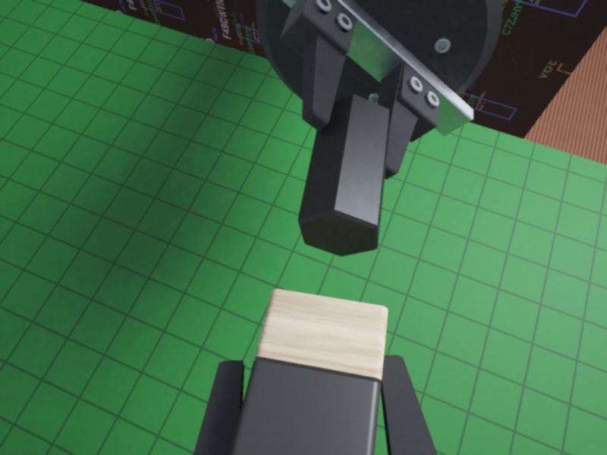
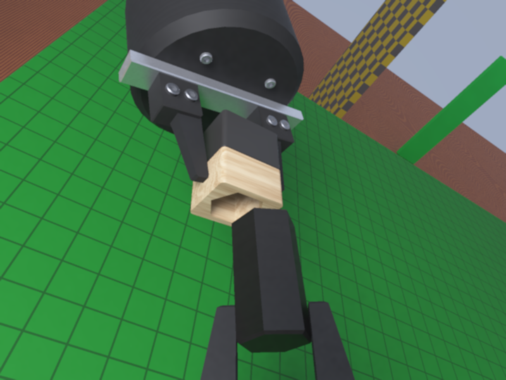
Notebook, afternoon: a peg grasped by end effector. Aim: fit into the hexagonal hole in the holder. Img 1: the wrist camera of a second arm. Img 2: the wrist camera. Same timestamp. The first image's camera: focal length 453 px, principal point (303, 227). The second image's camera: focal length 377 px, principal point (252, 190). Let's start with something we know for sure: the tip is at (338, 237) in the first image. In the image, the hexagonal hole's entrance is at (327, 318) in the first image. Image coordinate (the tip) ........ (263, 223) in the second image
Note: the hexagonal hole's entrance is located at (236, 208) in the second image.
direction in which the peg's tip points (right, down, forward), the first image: [-0.17, 0.84, -0.51]
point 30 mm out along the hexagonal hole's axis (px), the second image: (236, 285)
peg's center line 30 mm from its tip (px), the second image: (272, 313)
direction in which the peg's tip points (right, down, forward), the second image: [-0.07, -0.80, 0.60]
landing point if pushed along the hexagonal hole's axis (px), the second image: (261, 188)
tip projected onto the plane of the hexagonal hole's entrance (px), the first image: (328, 289)
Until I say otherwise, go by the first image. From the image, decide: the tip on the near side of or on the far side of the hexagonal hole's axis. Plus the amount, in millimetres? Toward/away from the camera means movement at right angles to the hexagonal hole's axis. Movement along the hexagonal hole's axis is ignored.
near side, 16 mm
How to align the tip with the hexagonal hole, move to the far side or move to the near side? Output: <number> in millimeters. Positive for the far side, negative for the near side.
+16
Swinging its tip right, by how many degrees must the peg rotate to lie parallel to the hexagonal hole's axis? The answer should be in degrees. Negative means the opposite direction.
-1
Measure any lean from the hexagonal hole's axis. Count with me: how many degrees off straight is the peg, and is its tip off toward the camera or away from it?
3 degrees, away from the camera.
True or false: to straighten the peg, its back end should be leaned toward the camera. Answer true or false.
false
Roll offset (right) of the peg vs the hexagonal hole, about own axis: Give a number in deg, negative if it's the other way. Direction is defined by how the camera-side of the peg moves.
+23
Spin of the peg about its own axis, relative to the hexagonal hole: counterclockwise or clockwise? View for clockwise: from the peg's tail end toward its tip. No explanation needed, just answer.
counterclockwise
